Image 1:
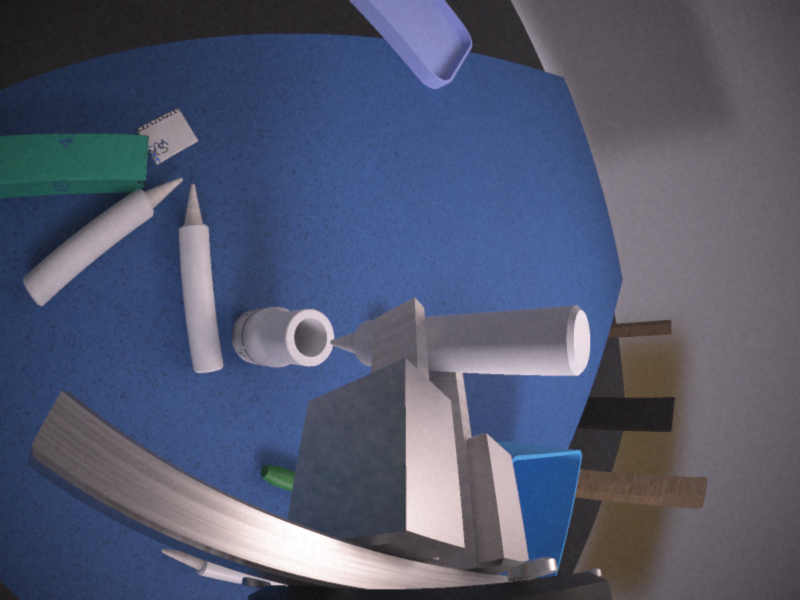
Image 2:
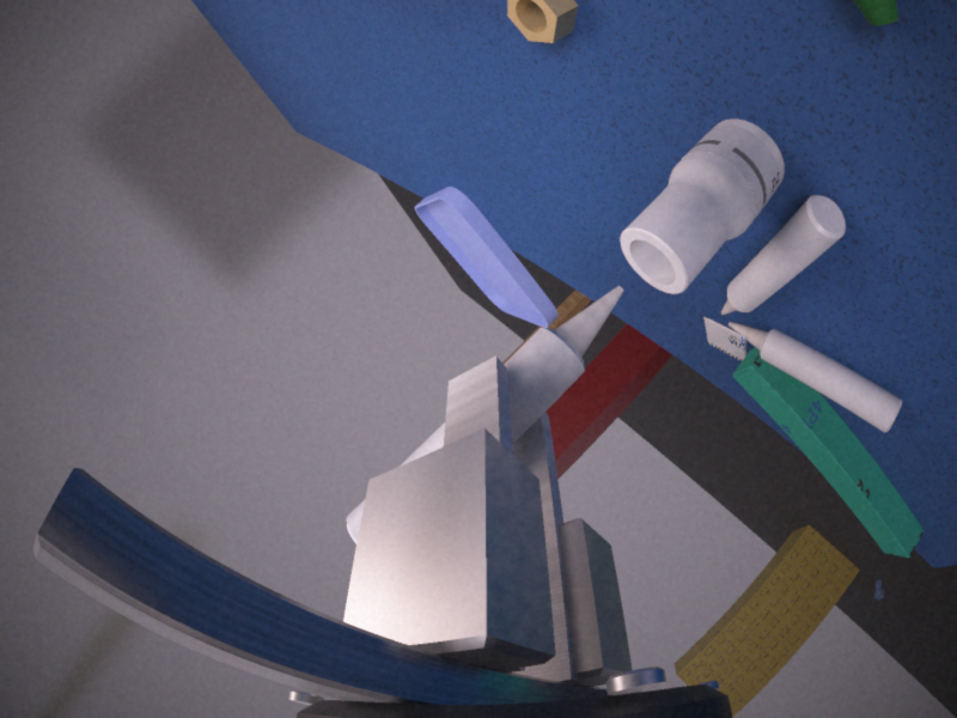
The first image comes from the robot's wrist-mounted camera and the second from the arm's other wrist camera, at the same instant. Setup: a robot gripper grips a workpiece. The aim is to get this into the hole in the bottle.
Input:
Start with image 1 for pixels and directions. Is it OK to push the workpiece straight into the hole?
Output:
Yes. It's lined up and straight, so push it straight in.
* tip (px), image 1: (332, 342)
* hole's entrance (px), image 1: (311, 337)
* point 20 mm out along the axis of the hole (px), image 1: (345, 337)
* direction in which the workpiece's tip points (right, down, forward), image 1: [-0.71, 0.09, 0.69]
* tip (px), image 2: (620, 288)
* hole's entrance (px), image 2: (652, 262)
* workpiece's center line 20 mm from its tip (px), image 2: (560, 351)
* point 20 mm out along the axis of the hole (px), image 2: (598, 320)
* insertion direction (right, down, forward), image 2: [0.71, -0.70, 0.08]
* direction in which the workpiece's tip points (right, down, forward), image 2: [0.71, -0.70, 0.08]
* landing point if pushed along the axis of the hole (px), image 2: (650, 256)
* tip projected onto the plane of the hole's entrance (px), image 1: (314, 341)

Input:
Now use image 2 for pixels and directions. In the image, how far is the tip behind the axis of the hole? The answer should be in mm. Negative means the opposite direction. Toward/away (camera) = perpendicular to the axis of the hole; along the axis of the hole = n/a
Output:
-2

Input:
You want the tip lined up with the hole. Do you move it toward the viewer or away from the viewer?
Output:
away
